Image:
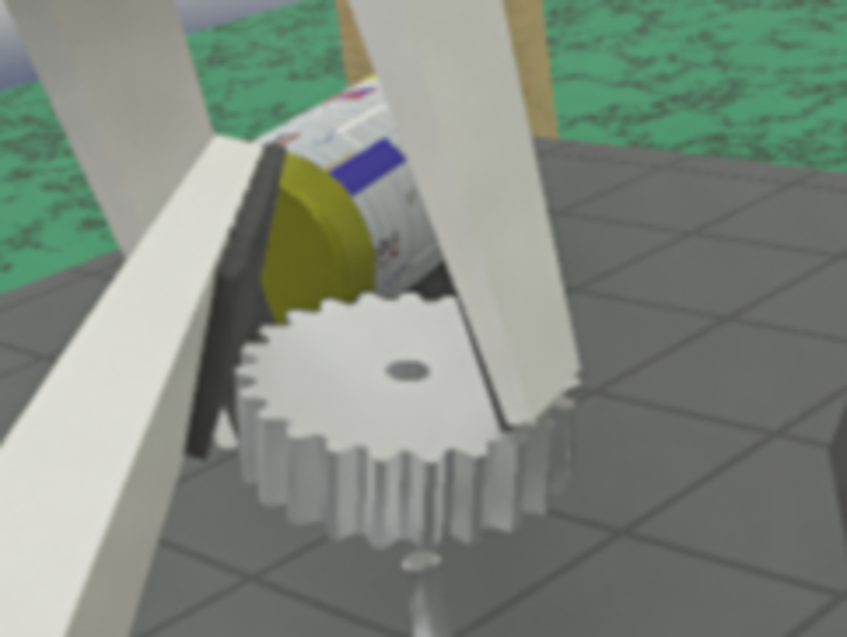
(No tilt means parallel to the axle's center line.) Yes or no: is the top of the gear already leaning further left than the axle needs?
no
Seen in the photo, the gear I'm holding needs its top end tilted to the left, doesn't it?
Yes
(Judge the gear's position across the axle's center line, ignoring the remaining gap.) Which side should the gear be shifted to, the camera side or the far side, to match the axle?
The camera side, 3 mm.
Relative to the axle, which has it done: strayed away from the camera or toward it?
away
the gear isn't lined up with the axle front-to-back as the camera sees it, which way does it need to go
forward, toward the camera
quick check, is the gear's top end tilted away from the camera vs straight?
no
